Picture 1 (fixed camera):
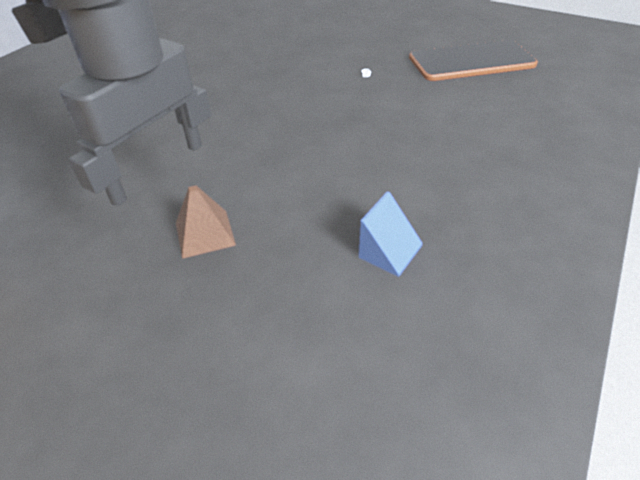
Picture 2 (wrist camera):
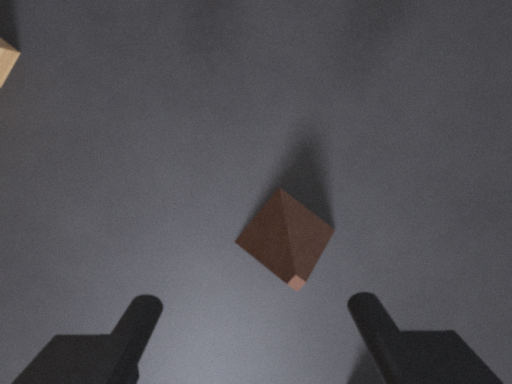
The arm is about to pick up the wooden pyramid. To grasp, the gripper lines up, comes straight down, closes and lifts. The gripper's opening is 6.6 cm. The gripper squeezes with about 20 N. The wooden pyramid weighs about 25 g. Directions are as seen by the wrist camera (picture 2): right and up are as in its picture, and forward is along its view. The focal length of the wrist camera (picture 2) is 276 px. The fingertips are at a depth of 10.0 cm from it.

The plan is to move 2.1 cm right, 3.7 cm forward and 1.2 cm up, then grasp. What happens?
It slips out as the fingers close.

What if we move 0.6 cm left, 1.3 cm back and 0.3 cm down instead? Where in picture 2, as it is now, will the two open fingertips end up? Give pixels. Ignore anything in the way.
[129, 331] and [339, 329]

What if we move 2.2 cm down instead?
[163, 364] and [346, 362]
